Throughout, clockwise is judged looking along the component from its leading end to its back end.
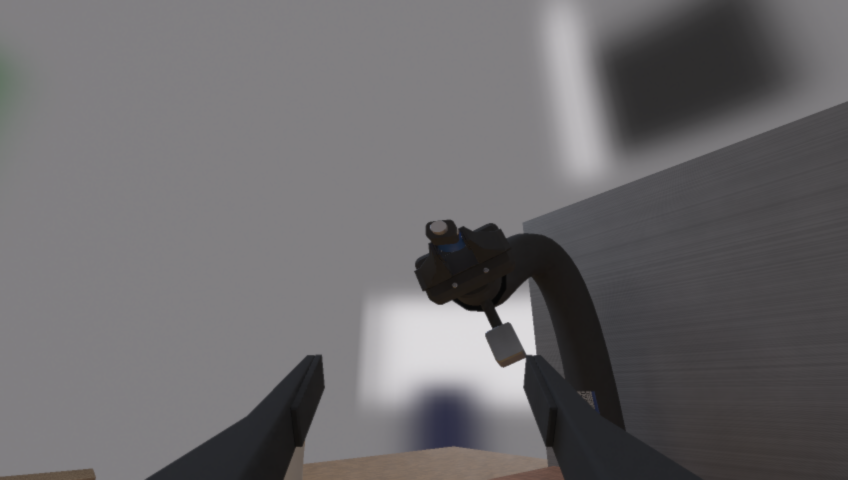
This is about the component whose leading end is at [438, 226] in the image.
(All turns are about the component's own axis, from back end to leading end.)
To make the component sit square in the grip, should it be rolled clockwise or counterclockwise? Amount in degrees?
22° counterclockwise
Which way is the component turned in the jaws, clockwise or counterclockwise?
Clockwise
